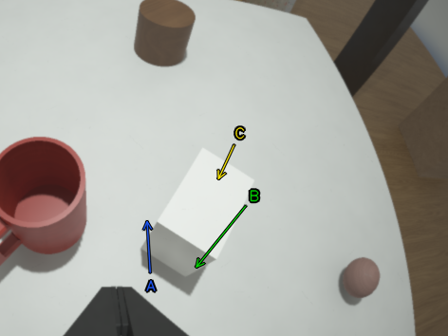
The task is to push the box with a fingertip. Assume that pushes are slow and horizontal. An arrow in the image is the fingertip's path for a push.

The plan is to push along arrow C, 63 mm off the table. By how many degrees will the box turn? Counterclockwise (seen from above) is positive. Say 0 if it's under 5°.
0
